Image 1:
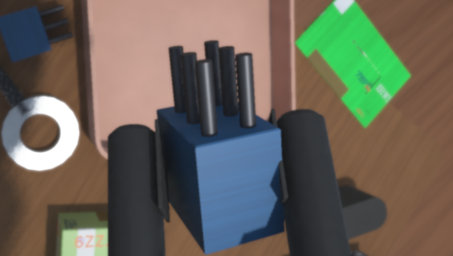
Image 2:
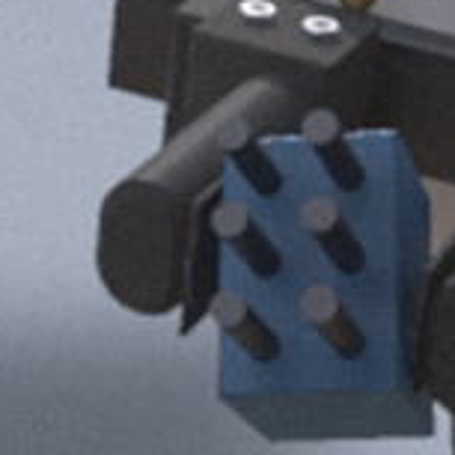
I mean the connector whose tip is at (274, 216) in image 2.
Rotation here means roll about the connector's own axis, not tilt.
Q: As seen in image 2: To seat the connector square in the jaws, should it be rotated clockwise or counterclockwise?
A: clockwise
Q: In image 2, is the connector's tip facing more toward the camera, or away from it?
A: toward
